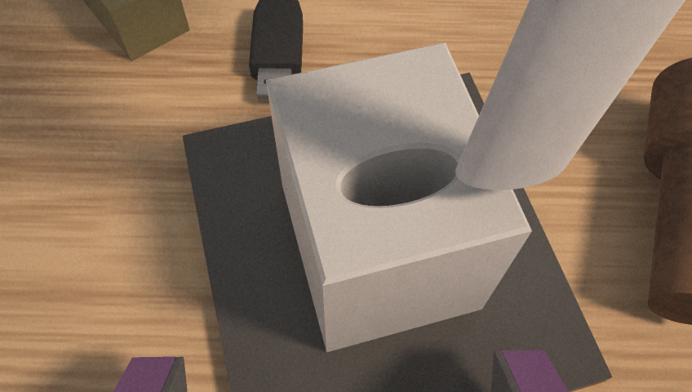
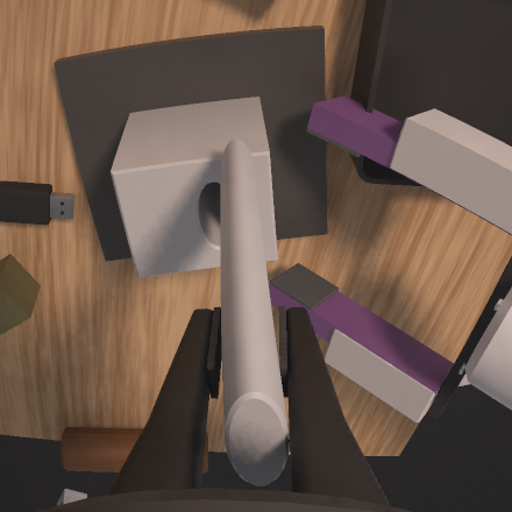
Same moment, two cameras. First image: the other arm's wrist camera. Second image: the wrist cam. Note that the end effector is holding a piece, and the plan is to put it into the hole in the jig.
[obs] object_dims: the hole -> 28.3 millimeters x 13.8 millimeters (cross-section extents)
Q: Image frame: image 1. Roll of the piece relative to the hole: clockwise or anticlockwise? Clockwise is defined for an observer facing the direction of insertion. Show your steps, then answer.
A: Across its tip, its midline runs from (459, 176) to (560, 159)
Matched to the hole, that would run from (460, 178) to (559, 157)
So it's rolled about 3° clockwise
So: clockwise

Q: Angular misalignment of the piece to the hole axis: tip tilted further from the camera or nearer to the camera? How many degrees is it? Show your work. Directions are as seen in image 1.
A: If it were straight, the piece would be seen about 34° from end-on
It's seen about 37° from end-on
Its tail end leans 37 - 34 = 3° further from the camera, so its tip points nearer to the camera
So: nearer, 3°

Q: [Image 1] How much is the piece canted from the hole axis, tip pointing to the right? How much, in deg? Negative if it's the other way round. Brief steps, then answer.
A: Tip at (511, 167)
30 mm back along its center line: (564, 75)
If it were straight, that would be at (552, 79)
The difference has a component of 10.2 px to the right
At about 5.91 px/mm, that's 10.2 / 5.91 = 1.7 mm
Its tail end leans asin(1.7 / 30) = 3° that way, so its tip points to the left
So: -3

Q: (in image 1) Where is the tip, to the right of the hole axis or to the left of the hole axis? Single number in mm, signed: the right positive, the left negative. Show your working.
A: Tip at (511, 167), hole at (400, 174)
Gap along the axis ≈ 8.6 mm
Pushed straight in, it lands at (502, 187)
Its miss has a component of 100.8 px to the right
Scale that way ≈ 4.43 px/mm
Offset = 100.8 / 4.43 = 22.8 mm
So: +22.8
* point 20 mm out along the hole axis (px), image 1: (408, 124)
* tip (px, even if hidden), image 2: (237, 173)
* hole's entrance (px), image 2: (217, 216)
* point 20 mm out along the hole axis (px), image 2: (218, 248)
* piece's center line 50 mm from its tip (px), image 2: (242, 251)
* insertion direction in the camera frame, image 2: [-0.16, -0.67, 0.72]
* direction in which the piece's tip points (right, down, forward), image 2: [-0.15, -0.61, 0.77]
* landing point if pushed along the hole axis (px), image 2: (236, 162)

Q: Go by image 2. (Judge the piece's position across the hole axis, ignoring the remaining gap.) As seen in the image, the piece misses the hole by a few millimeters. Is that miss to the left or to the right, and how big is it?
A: To the right, 7.7 mm

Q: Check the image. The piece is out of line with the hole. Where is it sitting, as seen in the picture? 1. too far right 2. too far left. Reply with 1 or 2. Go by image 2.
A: 1
